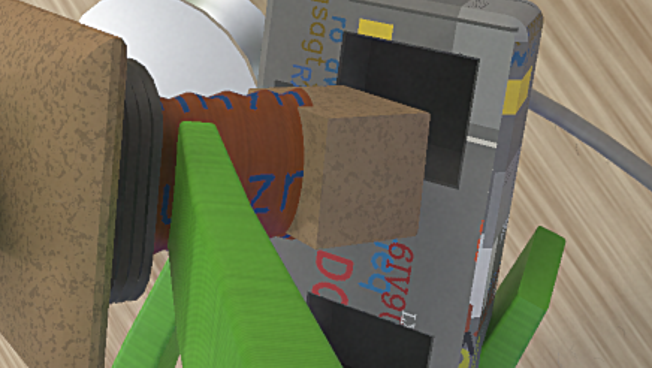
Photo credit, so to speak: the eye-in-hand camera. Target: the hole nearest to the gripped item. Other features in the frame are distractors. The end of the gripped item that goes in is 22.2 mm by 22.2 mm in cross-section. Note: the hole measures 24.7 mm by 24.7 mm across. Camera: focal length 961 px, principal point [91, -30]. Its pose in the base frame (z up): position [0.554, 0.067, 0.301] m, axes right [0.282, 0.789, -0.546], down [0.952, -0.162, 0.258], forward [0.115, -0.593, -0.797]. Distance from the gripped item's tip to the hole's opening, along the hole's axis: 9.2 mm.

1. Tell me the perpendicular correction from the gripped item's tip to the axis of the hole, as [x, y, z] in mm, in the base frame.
[-6.7, 2.4, -1.1]
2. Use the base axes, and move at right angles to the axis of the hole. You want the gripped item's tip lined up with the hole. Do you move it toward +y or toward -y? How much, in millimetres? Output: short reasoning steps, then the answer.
Move to the right ≈ 0.7 mm, along [0.25, 0.97, -0.03]
Move toward the bottom of the picture ≈ -7.1 mm, along [0.96, -0.24, 0.15]
y: 0.7 × 0.97 + -7.1 × -0.24 = 2.4 mm
Answer: 2.4 mm +y
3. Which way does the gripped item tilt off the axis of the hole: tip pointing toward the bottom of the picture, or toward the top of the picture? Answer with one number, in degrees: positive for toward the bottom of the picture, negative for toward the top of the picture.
5
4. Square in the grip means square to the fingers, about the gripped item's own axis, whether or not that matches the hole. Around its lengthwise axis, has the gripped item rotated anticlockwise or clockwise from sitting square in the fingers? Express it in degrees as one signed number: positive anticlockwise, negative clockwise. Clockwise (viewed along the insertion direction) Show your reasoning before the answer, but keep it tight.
Across its tip, its midline runs from [375, 211] to [386, 100]
Square in the fingers, that would run from [375, 211] to [387, 100]
So it's rolled about 1° anticlockwise
Answer: 1
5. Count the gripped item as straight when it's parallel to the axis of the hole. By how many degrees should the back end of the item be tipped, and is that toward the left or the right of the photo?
31°, toward the right.
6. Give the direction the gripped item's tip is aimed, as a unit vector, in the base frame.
[0.33, 0.43, -0.84]
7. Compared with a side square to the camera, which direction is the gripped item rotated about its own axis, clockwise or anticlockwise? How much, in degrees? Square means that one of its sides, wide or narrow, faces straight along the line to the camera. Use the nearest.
19° clockwise
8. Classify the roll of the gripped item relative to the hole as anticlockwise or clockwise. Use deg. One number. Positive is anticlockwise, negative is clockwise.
5
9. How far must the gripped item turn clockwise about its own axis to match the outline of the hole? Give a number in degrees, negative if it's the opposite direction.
5
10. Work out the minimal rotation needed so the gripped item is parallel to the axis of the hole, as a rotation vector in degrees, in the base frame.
[-29, 13, -5]
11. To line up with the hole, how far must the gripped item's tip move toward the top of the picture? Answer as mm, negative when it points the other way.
7.1
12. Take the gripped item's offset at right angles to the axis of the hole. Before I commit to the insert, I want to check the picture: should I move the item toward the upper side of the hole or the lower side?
Move it toward the upper side in the picture.
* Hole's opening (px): [399, 108]
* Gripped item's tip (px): [381, 156]
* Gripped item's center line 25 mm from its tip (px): [273, 165]
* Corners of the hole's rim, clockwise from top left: [345, 33], [477, 60], [456, 186], [329, 151]
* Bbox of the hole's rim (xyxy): [329, 33, 477, 186]
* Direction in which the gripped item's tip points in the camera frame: [0.89, 0.02, 0.45]
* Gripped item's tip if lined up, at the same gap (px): [386, 120]
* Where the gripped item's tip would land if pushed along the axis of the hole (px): [394, 143]
